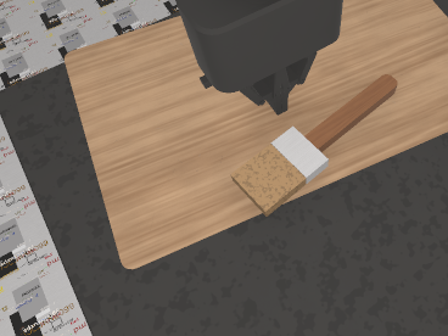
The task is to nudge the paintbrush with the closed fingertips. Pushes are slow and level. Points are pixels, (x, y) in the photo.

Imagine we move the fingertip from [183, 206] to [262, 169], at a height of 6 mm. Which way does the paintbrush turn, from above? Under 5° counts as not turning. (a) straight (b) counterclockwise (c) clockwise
a
